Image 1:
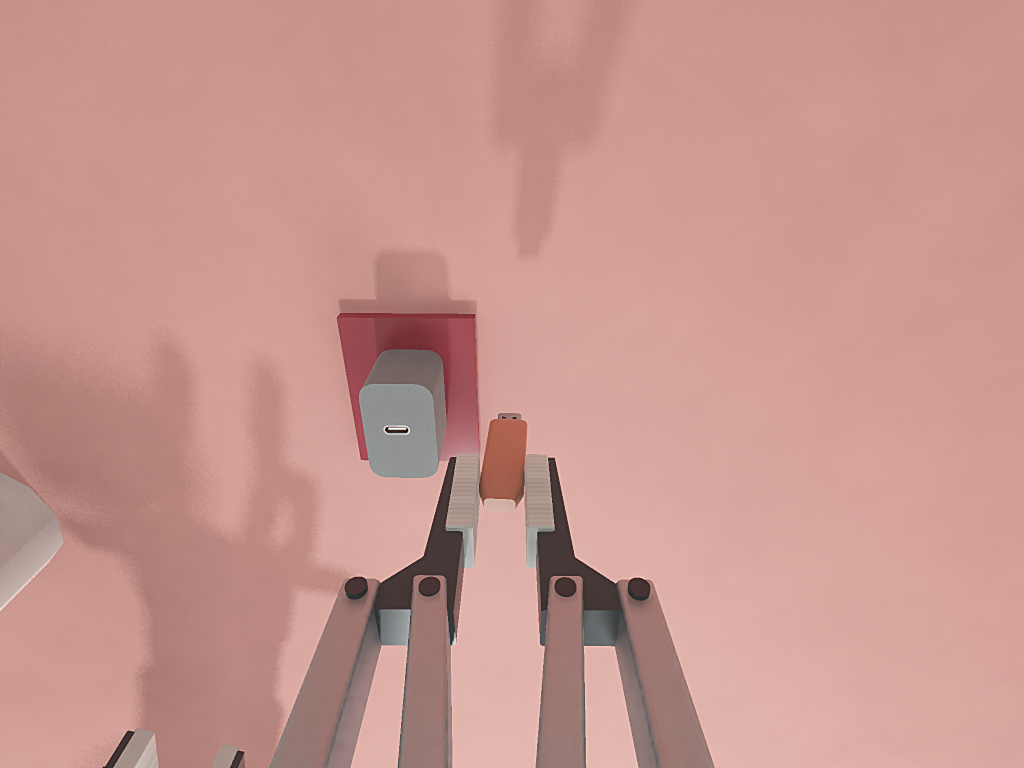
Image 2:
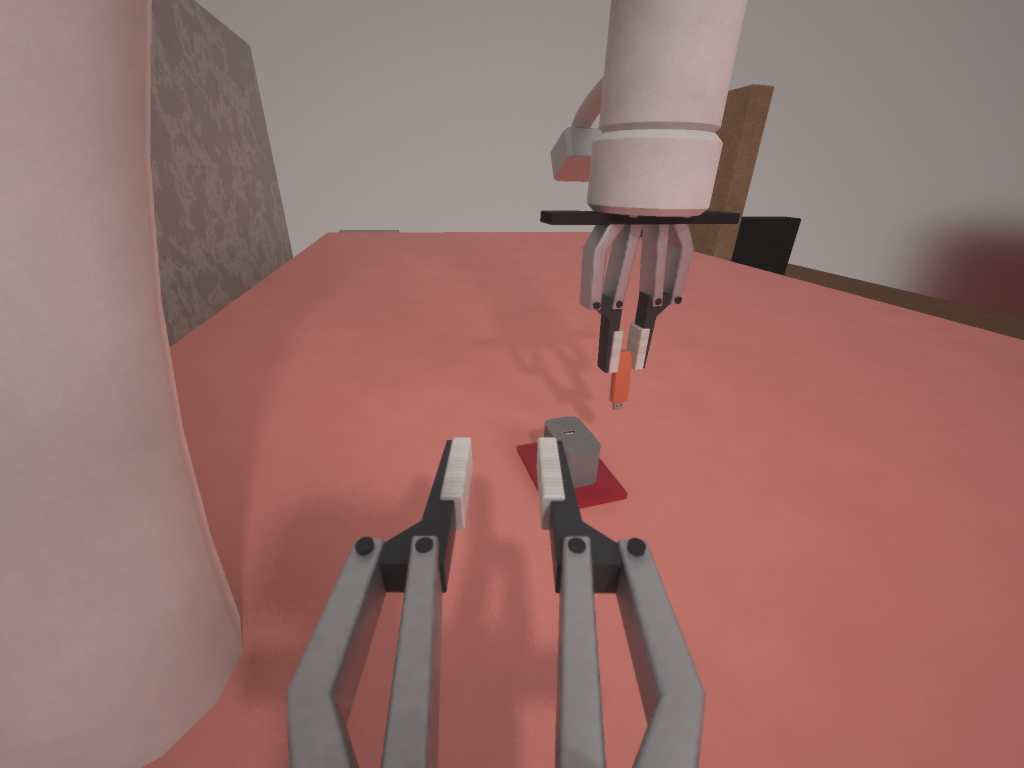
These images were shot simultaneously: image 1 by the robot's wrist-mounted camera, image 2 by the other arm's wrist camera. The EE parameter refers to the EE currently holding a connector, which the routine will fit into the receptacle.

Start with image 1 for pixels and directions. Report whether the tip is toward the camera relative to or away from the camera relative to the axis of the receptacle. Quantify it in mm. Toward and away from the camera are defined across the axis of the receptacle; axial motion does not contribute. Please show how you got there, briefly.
Image 1: tip at (509, 415), receptacle at (396, 430)
Image 2: tip at (617, 408), receptacle at (569, 432)
Let g be the gap along the axis, d the offset away from image 1's camera, and s the offset to the right in image 1
s ≈ 38.9 mm
In image 1 it looks -16.9 mm out along the axis: 0.59 g + 0.8 d - 0.14 s = -16.9
In image 2 it looks 20.9 mm out along the axis: 0.84 g - 0.52 d + 0.14 s = 20.9
Solving: g = 6.5 mm, d = -19.1 mm
Answer: Toward, 19.1 mm
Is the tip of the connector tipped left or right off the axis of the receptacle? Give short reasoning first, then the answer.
Tip at (509, 415)
30 mm back along its center line: (503, 469)
If it were straight, that would be at (509, 469)
The difference has a component of 5.3 px left
At about 3.32 px/mm, that's 5.3 / 3.32 = 1.6 mm
Its back end leans asin(1.6 / 30) = 3° that way, so its tip points right
Answer: Right
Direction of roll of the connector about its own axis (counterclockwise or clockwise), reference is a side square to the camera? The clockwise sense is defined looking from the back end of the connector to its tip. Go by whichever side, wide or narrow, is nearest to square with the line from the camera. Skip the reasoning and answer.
Counterclockwise
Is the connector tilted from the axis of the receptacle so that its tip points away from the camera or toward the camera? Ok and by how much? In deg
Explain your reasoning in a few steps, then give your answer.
If it were straight, the connector would be seen about 33° from end-on
It's seen about 33° from end-on
Its back end leans 33 - 33 = 0°
Answer: 0 degrees
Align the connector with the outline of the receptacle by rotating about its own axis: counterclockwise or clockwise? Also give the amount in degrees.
0 degrees
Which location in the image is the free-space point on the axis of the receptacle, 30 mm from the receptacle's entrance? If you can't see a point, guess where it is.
(377, 482)
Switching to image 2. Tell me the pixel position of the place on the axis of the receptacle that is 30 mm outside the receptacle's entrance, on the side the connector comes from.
(573, 393)
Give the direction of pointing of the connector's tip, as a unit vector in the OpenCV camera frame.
[0.03, 0.89, 0.46]
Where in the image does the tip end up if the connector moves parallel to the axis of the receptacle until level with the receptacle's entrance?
(616, 416)
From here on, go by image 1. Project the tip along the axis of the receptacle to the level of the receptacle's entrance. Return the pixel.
(510, 406)
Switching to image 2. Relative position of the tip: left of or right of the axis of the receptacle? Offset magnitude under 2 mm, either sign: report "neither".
Right
